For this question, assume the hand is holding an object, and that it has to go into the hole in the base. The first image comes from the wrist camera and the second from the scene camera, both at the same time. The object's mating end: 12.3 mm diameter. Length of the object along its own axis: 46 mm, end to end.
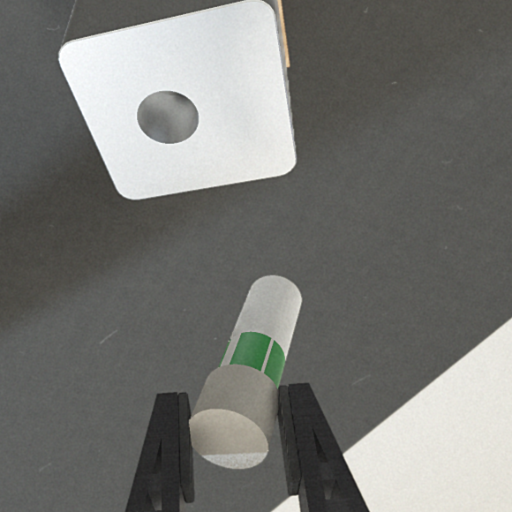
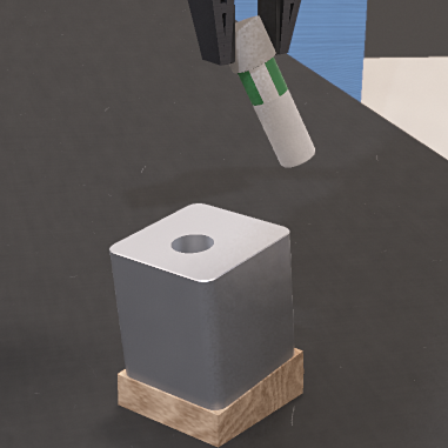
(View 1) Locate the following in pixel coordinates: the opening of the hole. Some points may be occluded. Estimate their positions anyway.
[167, 118]

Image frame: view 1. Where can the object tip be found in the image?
[275, 295]

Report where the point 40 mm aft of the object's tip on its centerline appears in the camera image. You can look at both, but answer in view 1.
[235, 414]

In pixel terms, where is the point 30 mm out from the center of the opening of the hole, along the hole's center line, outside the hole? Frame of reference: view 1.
[158, 207]

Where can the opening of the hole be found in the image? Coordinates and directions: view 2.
[192, 243]

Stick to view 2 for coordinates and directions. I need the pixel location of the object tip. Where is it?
[299, 159]

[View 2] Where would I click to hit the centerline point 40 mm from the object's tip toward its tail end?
[246, 45]

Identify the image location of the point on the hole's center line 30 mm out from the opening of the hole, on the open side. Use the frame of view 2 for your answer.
[184, 160]

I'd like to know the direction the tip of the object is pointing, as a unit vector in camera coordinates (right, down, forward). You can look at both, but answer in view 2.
[0.38, 0.82, 0.42]

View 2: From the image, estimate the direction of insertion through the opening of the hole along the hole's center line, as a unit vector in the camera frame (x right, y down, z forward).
[0.01, 0.88, 0.48]

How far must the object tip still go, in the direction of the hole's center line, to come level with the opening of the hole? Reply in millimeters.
30.9 mm

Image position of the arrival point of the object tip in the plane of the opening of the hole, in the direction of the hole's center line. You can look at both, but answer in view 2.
[302, 244]

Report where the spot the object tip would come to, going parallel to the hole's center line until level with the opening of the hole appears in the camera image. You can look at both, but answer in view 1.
[270, 205]

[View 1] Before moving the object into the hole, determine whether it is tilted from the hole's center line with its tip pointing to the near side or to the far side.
Far side

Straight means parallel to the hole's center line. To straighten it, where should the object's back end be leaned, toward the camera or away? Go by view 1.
It should be leaned away from the camera.

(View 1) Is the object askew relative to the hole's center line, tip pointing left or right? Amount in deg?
Right, 15 degrees

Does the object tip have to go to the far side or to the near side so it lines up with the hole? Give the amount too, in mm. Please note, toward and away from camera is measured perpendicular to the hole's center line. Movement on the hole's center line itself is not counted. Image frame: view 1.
Near side, 27.2 mm

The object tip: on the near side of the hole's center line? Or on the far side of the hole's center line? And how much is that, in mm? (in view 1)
Far side, 27.2 mm
